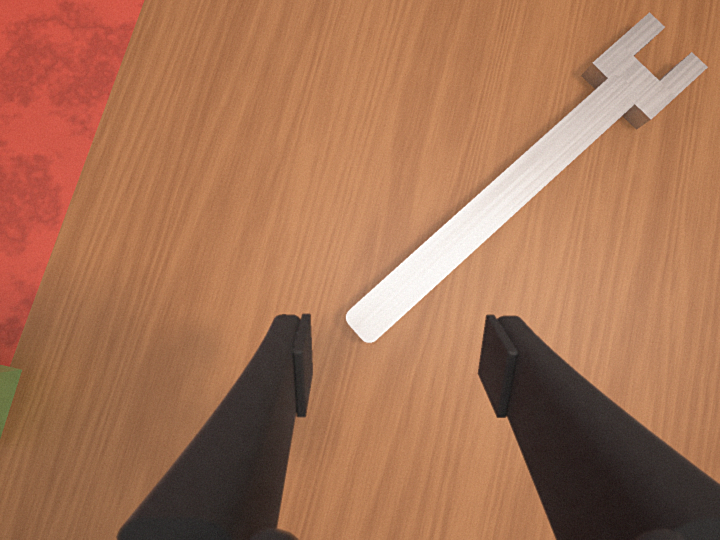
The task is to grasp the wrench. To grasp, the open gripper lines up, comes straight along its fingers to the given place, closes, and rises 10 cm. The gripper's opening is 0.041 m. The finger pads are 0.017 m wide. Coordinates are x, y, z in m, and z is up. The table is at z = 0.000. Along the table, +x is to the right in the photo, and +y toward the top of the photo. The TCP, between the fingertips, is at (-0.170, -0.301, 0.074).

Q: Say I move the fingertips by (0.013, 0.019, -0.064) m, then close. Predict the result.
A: A finger hits the wrench on the way in.
